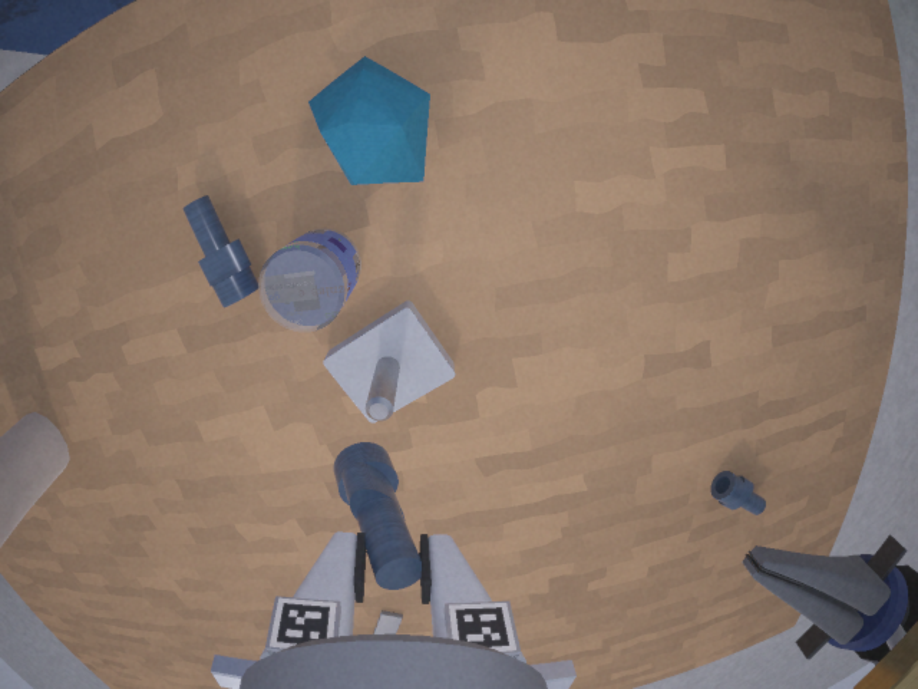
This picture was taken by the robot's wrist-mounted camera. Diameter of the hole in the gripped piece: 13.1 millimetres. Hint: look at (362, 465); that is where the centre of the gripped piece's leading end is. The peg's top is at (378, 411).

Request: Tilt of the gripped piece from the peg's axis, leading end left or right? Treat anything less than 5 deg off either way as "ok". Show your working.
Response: Leading end at (362, 465)
50 mm back along its center line: (396, 563)
If it were straight, that would be at (342, 564)
The difference has a component of 52.8 px right
At about 3.38 px/mm, that's 52.8 / 3.38 = 15.6 mm
Its tail end leans asin(15.6 / 50) = 18° that way, so its leading end points left
Answer: Left
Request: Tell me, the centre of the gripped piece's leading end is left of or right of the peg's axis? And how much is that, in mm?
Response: 2.2 mm left
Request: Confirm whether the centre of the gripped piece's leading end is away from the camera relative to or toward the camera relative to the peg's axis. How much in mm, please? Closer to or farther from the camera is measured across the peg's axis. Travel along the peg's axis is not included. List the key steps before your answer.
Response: Leading end at (362, 465), peg at (378, 411)
Gap along the axis ≈ 28.7 mm
Pushed straight on, it lands at (370, 425)
Its miss has a component of 15.3 px away from the camera
Scale that way ≈ 1.98 px/mm
Offset = 15.3 / 1.98 = 7.7 mm
Answer: 7.7 mm away
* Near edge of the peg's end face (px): (380, 403)
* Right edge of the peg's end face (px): (388, 413)
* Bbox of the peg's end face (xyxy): [369, 403, 388, 419]
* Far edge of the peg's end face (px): (377, 419)
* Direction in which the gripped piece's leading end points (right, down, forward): [-0.36, -0.39, 0.85]
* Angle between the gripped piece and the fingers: 15 deg
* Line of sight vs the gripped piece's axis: 39 deg
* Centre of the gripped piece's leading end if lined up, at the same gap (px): (371, 450)
